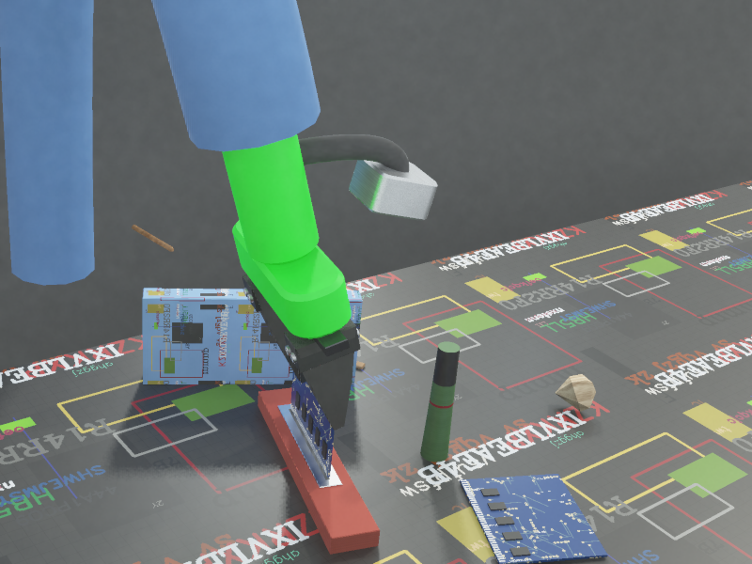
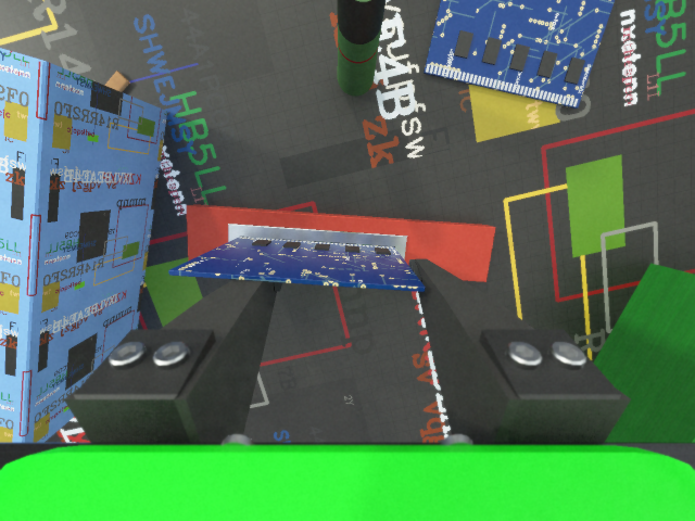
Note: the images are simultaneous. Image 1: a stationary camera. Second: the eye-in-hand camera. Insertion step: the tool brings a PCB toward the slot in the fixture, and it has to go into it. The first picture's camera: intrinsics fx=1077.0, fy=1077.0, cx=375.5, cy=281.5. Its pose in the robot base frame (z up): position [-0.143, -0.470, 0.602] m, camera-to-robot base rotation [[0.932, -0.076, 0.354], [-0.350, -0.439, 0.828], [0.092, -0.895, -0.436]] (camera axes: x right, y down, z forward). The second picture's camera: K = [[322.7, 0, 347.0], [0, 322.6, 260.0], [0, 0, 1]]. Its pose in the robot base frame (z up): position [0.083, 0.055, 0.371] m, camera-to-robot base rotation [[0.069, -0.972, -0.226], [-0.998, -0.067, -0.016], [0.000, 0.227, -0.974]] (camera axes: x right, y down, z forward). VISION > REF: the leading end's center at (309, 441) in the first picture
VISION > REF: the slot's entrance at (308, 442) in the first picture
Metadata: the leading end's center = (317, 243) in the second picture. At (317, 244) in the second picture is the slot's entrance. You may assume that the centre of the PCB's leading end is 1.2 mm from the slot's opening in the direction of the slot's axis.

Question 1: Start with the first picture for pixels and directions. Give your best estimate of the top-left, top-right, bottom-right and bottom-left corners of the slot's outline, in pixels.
(288, 409), (292, 409), (330, 478), (325, 479)
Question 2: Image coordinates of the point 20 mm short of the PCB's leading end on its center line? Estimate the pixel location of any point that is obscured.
(311, 414)
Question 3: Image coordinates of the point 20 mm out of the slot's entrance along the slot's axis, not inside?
(310, 416)
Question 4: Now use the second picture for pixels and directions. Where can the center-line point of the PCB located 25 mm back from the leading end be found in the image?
(312, 253)
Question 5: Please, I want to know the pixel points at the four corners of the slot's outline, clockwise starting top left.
(240, 236), (394, 246), (393, 251), (240, 241)
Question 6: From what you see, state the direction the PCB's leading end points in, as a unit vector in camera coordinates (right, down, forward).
[0.00, -0.23, 0.97]
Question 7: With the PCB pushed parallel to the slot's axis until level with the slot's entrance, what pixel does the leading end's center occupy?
(317, 243)
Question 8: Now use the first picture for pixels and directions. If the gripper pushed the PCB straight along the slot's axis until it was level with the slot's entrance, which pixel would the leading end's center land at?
(309, 442)
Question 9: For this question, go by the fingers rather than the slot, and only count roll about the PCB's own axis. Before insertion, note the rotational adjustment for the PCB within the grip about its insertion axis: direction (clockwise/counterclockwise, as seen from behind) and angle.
Counterclockwise, 4°
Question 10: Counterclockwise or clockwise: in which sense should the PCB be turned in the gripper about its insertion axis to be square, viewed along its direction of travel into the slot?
Counterclockwise
